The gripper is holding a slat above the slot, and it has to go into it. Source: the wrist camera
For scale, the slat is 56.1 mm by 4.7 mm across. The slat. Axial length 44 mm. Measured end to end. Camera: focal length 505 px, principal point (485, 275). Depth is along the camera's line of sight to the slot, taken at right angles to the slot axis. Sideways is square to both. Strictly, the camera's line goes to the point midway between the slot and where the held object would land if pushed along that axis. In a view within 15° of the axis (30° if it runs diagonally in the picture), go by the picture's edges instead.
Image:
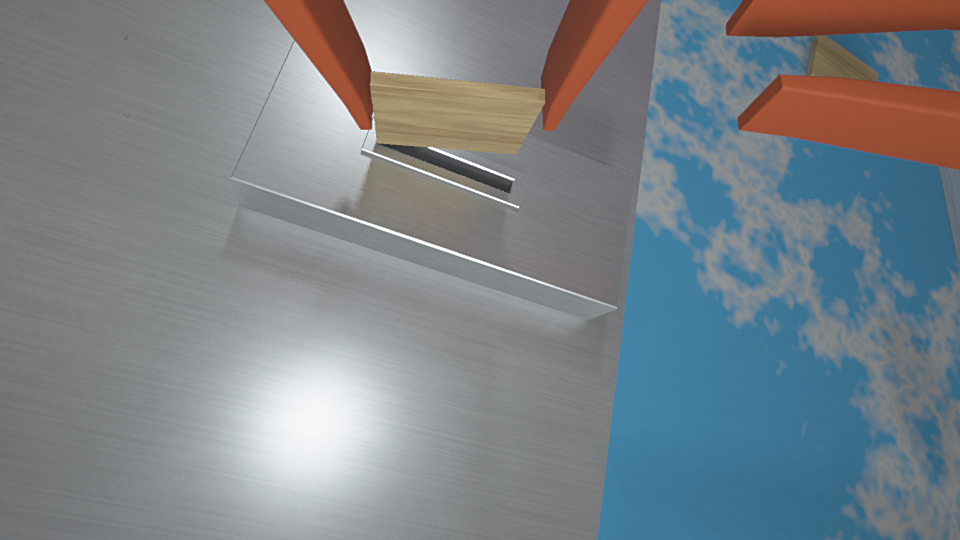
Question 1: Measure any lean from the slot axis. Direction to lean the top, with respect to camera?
Away from the camera.

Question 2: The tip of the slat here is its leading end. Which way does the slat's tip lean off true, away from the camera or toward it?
Away

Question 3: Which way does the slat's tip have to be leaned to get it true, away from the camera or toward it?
Toward

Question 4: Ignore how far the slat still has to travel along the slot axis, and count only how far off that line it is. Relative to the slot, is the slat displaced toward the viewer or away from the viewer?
Away from the viewer

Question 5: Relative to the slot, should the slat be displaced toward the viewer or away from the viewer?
Toward the viewer

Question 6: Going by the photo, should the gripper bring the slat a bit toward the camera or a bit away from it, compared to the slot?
A bit toward the camera, 3.4 mm.

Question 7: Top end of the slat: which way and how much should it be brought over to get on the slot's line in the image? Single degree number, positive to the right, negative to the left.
5.5°

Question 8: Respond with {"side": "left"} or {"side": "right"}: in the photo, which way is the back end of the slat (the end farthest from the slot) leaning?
{"side": "left"}

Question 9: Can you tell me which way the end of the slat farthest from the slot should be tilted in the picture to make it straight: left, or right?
Right

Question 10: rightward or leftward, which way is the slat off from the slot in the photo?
leftward

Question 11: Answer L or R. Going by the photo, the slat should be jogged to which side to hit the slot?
R

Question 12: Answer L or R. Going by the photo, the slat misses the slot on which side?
L

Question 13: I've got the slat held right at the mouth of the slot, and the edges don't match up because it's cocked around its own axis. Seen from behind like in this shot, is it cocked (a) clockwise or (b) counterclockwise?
b

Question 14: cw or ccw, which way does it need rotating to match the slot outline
cw

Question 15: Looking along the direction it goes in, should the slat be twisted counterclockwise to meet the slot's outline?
No.
